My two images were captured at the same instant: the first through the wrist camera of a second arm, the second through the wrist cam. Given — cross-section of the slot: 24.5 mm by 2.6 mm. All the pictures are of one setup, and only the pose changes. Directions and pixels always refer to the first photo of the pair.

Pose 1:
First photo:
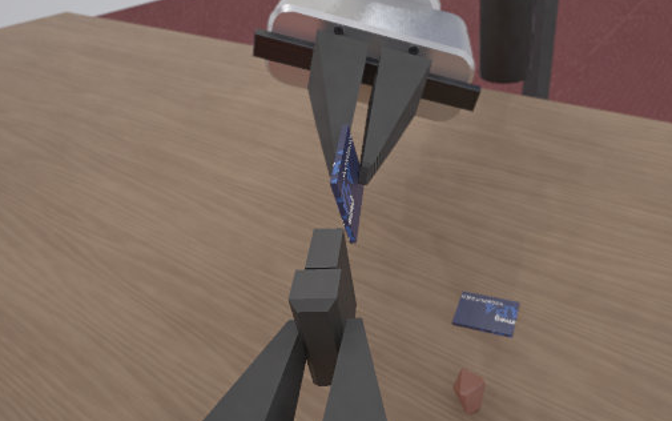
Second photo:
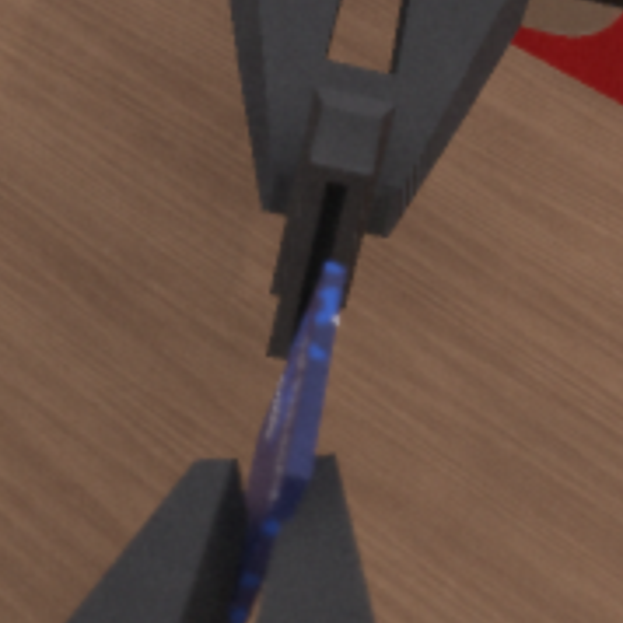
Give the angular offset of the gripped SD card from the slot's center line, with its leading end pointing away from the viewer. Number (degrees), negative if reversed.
0
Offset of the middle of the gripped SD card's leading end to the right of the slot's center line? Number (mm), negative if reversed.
-0.6
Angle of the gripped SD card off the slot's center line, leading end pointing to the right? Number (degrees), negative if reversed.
0
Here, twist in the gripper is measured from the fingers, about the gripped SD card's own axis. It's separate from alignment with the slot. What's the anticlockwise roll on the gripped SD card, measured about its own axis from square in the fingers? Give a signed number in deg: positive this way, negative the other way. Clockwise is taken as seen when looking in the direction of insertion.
-25
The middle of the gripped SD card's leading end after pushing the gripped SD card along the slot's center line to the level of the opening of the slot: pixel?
x=335, y=262
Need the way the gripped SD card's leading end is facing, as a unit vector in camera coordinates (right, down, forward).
[-0.01, 0.62, -0.79]

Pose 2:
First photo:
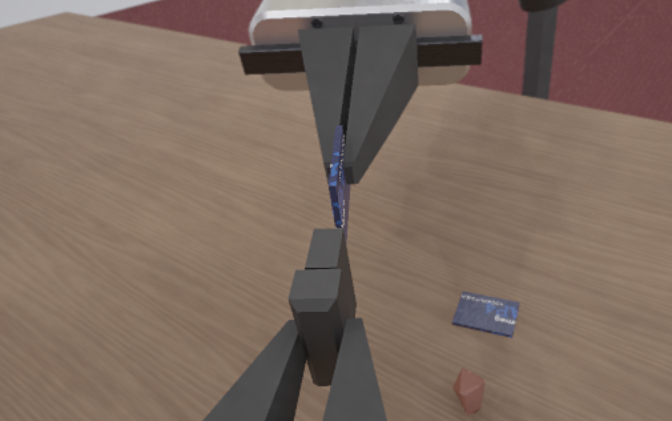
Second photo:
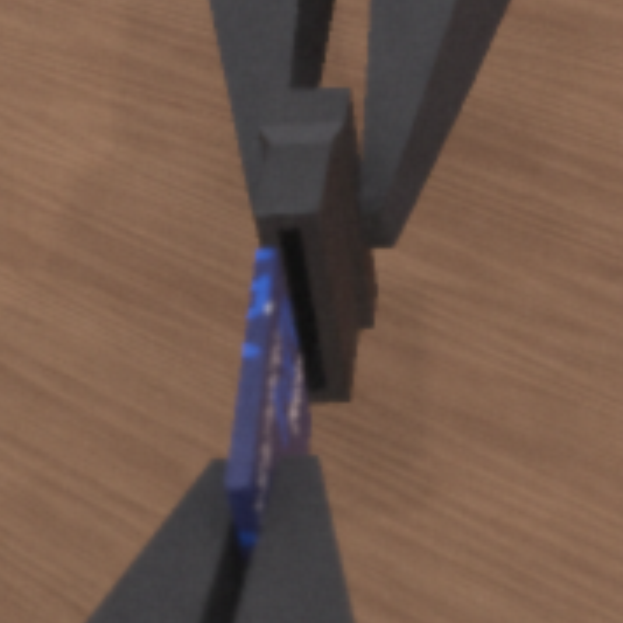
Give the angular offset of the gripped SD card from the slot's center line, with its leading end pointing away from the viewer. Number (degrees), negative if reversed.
-2
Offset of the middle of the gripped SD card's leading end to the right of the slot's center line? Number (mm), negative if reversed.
-2.0
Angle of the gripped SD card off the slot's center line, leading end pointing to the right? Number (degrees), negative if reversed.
3
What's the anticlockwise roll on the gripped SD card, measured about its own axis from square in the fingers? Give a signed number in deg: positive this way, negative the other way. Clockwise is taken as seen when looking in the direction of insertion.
1
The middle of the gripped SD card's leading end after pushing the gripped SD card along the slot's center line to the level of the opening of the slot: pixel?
x=332, y=250
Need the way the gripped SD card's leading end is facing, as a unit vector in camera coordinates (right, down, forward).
[0.05, 0.60, -0.80]
